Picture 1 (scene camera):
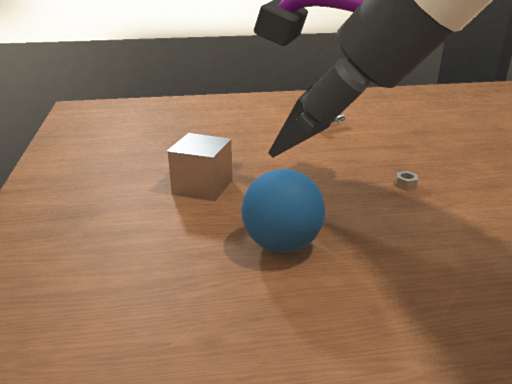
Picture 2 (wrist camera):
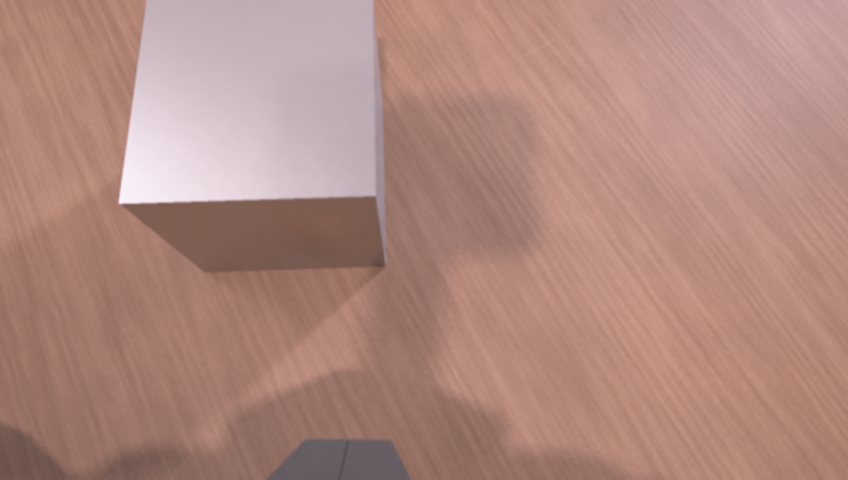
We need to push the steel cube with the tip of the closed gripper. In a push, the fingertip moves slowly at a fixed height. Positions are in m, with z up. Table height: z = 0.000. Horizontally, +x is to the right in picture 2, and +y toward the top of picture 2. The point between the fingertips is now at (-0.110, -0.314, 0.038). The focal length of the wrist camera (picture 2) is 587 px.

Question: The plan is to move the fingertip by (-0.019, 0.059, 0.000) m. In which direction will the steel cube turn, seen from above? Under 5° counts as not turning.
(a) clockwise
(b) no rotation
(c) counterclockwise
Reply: b
